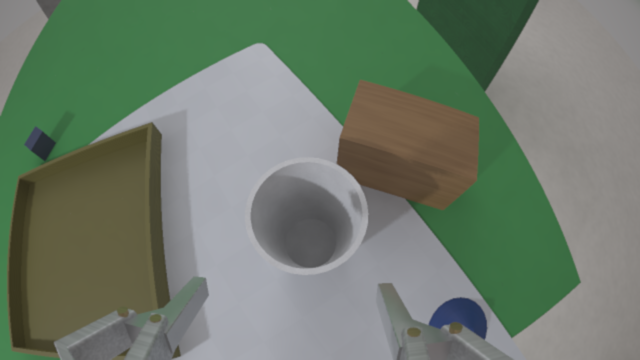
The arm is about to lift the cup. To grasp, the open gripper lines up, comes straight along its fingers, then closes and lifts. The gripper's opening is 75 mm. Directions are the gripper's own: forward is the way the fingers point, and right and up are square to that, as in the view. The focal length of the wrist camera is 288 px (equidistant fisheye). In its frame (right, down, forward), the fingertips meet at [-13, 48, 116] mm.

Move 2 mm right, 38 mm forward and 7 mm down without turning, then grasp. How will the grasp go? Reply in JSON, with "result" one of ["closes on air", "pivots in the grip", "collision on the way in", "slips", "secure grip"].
{"result": "slips"}
